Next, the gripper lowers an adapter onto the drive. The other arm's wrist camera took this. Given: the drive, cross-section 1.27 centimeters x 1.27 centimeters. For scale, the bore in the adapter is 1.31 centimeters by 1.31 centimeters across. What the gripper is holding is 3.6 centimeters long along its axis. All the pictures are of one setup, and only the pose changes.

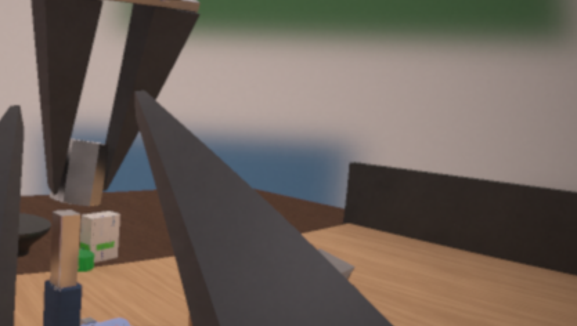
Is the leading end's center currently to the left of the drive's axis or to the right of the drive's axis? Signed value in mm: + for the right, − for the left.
4.6

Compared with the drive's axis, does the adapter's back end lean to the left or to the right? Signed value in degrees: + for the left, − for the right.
-6

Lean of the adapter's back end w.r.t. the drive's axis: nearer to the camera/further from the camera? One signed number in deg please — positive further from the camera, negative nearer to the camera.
3
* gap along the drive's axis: 7.7 mm

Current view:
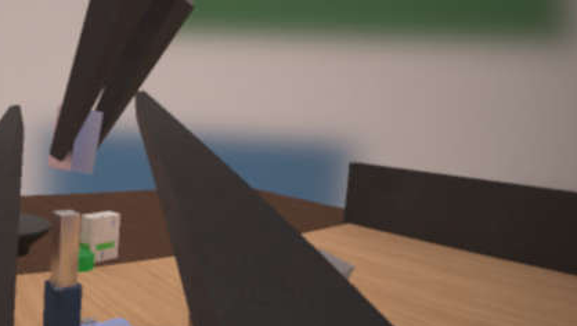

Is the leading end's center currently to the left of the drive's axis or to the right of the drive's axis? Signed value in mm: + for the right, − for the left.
1.0

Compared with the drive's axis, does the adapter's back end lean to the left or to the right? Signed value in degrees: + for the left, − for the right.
-8

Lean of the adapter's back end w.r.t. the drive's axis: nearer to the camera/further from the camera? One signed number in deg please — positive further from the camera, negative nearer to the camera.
4
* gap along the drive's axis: 26.0 mm

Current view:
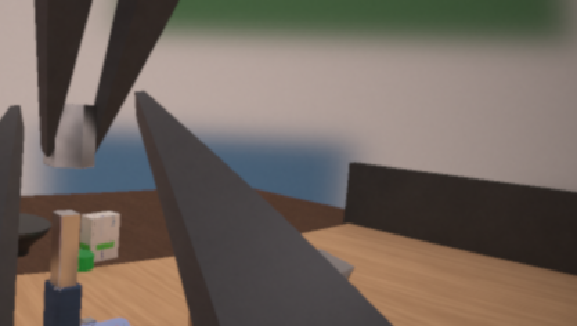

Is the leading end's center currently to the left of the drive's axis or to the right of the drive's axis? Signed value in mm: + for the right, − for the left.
0.0

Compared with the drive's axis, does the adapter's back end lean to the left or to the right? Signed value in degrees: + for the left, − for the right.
0

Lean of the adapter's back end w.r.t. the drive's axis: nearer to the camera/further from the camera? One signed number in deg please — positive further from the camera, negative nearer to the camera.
0
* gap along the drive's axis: 28.6 mm

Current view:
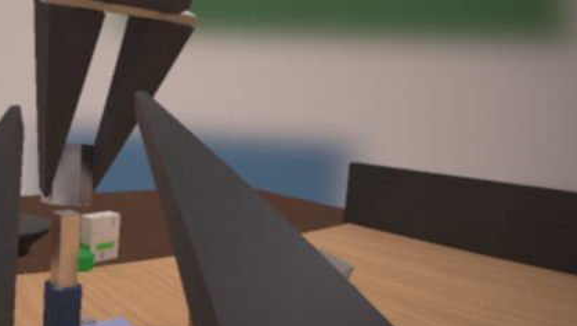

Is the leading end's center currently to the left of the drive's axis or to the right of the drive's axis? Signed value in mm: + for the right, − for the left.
-0.6

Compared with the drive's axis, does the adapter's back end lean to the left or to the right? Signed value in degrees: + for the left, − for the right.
0

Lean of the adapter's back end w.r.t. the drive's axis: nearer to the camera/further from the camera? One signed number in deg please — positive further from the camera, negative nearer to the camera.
7
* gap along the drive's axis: 4.9 mm

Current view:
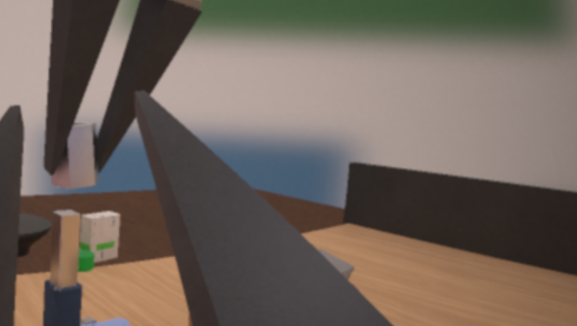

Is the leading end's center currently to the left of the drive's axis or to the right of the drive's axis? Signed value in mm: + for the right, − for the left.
4.6

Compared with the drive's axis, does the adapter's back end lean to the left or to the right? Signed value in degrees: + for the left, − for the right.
6

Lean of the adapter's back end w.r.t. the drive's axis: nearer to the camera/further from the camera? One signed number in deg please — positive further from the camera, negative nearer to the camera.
-4
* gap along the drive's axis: 17.1 mm

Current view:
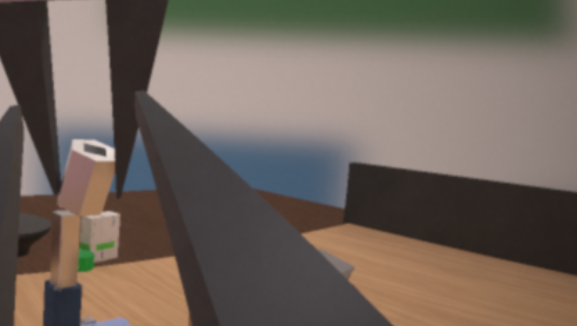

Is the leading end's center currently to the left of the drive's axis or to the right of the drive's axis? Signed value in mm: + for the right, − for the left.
7.1

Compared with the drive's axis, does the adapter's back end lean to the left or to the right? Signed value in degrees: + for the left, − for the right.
-12

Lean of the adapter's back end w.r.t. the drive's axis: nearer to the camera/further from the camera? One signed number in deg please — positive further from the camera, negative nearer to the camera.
-17
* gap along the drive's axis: 5.9 mm

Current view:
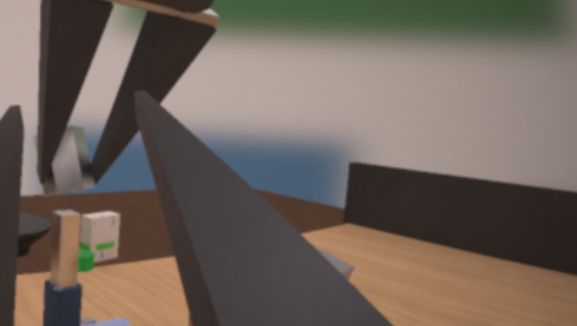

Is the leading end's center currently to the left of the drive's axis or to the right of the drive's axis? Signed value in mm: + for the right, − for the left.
1.2

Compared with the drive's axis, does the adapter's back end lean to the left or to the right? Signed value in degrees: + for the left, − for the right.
13

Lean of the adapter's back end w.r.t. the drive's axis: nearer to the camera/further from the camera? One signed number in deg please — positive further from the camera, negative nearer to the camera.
13
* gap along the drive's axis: 13.5 mm

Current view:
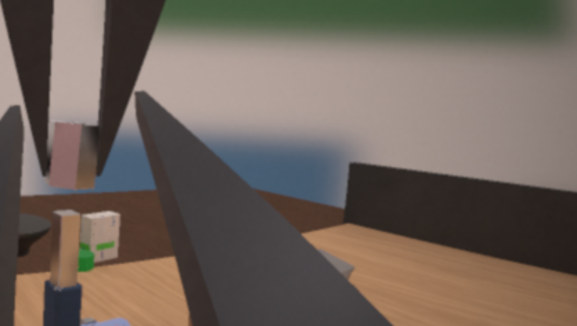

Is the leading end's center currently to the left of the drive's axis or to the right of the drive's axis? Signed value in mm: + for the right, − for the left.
0.5

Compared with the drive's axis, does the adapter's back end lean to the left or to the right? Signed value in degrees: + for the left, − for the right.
-3

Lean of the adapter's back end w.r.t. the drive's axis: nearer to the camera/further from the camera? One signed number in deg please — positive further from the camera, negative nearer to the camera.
0
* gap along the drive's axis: 18.0 mm
